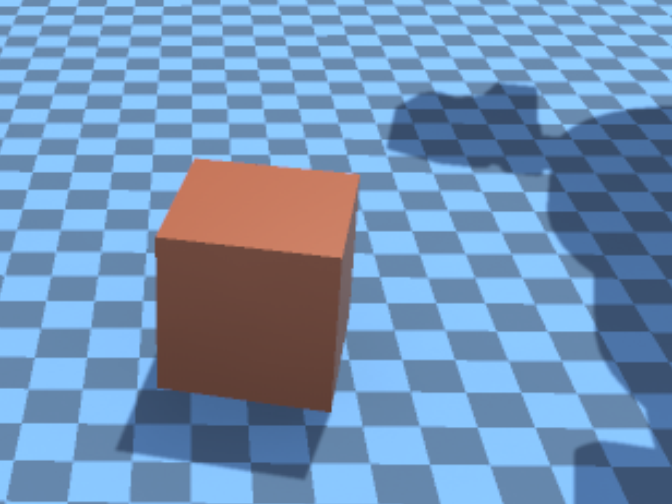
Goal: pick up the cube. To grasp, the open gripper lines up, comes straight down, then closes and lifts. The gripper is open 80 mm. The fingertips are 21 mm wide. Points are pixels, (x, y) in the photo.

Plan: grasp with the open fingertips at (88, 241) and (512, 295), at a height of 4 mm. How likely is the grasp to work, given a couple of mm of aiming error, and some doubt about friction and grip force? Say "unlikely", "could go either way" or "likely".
could go either way
